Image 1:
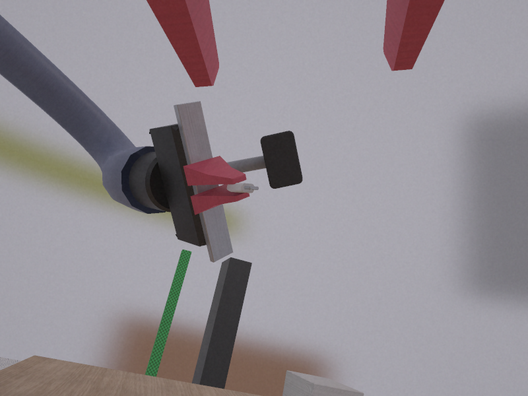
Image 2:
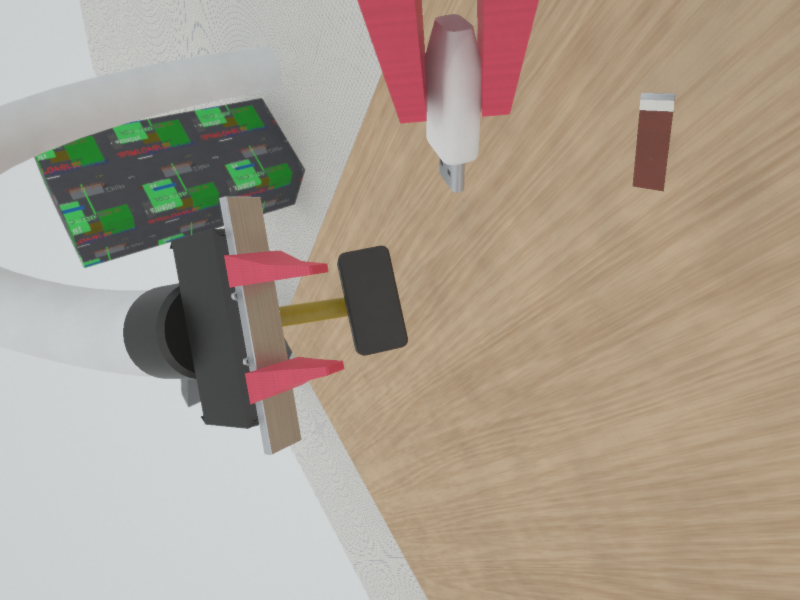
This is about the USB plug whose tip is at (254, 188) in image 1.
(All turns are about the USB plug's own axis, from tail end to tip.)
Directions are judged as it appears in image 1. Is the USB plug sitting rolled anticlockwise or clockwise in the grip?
clockwise
